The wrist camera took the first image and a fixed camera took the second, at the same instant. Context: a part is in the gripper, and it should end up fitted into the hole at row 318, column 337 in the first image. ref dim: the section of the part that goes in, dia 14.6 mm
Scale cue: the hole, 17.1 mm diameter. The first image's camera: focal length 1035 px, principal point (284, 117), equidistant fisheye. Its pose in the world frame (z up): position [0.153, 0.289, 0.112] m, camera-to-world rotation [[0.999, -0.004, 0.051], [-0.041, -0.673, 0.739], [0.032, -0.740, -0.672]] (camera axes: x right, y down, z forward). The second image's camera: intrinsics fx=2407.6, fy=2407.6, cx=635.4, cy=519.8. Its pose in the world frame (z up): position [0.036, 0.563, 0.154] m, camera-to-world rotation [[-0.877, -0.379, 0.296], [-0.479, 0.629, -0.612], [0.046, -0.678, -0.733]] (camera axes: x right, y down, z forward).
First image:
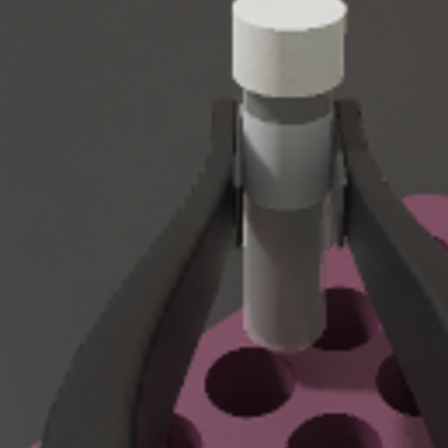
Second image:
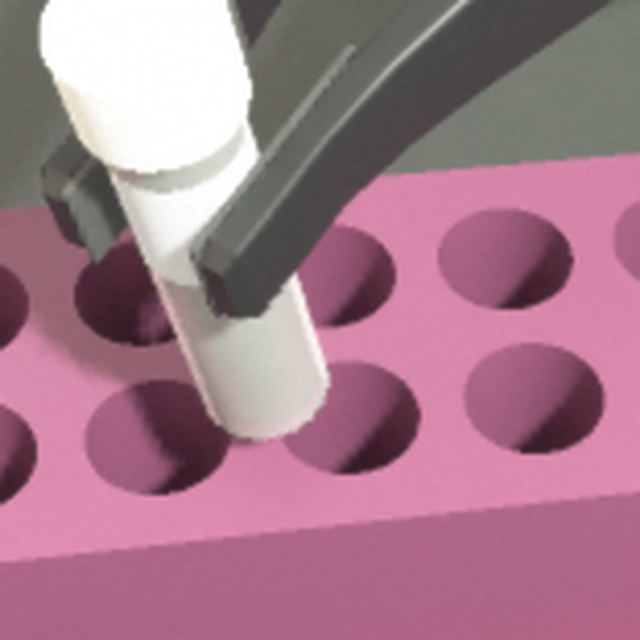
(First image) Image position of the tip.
(284, 330)
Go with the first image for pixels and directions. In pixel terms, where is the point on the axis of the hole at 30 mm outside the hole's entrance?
(333, 203)
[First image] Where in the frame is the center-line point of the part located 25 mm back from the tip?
(286, 217)
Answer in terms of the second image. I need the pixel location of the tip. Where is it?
(267, 390)
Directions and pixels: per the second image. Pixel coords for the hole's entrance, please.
(158, 436)
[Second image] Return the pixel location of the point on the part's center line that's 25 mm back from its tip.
(221, 264)
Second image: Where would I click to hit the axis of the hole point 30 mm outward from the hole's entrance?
(133, 268)
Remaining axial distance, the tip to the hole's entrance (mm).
6.9 mm
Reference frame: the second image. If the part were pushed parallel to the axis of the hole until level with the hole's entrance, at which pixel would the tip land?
(270, 426)
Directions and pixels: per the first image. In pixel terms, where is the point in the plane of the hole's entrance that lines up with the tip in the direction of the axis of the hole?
(286, 354)
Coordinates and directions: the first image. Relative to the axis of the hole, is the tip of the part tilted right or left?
left
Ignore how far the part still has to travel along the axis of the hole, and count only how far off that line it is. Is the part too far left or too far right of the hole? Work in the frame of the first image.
left
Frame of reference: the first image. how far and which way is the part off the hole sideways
10.2 mm left
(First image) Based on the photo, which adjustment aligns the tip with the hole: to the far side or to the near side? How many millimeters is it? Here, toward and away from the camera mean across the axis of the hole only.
far side, 8.4 mm
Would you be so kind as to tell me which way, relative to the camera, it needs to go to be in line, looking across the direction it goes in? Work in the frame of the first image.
Away from the camera
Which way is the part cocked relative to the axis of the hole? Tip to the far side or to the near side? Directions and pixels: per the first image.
near side
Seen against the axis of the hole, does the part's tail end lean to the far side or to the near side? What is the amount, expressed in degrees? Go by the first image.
far side, 9°
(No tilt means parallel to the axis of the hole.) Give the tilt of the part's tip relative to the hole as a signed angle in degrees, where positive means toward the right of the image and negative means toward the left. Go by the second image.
+9°
